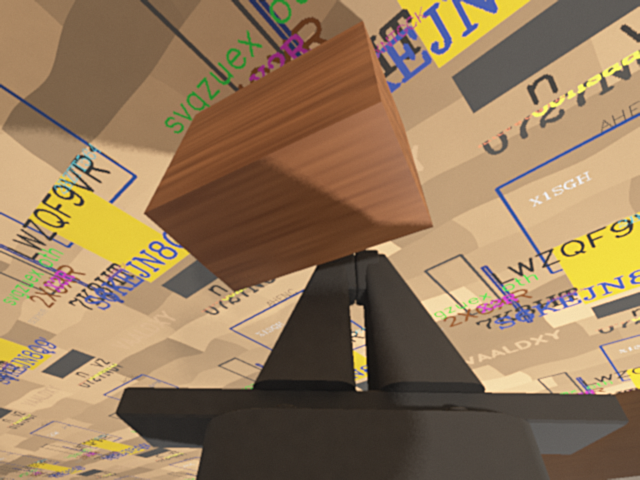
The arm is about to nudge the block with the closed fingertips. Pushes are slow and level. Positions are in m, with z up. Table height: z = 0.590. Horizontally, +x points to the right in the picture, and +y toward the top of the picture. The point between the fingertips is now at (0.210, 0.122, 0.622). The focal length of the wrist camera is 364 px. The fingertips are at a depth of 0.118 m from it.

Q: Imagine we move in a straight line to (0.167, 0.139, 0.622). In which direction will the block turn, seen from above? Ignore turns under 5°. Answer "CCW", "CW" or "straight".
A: CW

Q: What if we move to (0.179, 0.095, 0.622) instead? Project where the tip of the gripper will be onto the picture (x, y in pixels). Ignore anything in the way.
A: (267, 303)

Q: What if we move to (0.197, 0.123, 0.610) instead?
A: (314, 230)

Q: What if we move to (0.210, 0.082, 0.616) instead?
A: (346, 311)

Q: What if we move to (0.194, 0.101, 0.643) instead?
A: (302, 347)

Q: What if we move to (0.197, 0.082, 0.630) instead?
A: (313, 340)
